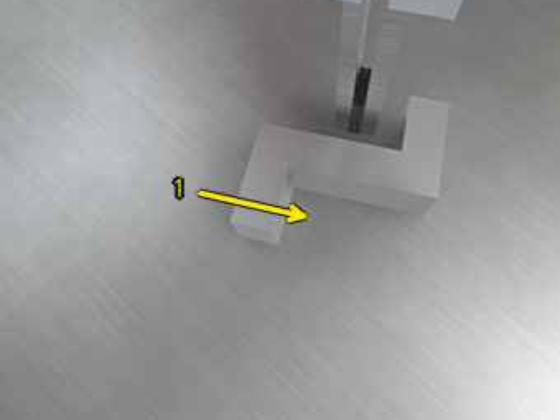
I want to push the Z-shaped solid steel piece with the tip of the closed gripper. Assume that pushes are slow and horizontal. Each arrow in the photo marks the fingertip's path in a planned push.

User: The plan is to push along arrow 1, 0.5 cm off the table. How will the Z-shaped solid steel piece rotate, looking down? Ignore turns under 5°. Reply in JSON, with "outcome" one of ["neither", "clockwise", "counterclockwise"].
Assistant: {"outcome": "counterclockwise"}
